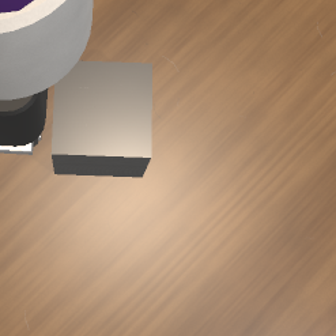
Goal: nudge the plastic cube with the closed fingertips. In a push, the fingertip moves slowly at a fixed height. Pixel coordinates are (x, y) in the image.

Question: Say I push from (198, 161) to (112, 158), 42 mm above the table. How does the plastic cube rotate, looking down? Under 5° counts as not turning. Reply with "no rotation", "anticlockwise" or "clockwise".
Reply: clockwise
